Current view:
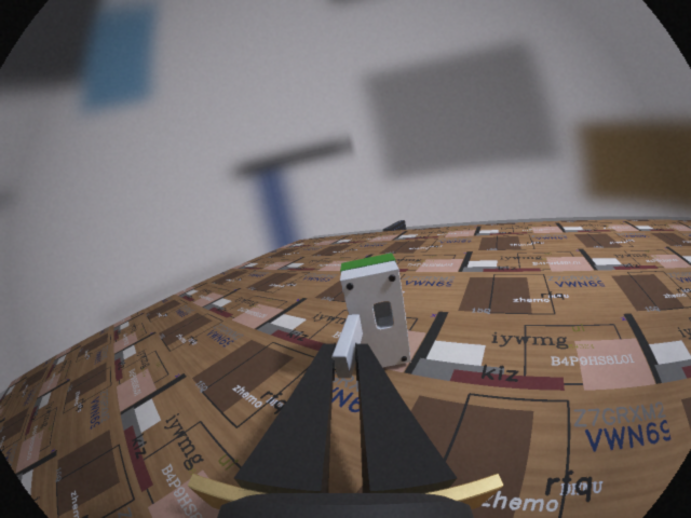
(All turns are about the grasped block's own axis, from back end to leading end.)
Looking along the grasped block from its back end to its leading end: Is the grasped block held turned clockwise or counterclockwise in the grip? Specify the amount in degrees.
counterclockwise, 10°
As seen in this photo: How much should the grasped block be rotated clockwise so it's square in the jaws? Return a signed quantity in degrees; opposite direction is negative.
10
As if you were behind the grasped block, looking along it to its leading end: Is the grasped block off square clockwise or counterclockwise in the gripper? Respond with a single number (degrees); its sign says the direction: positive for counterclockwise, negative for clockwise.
10
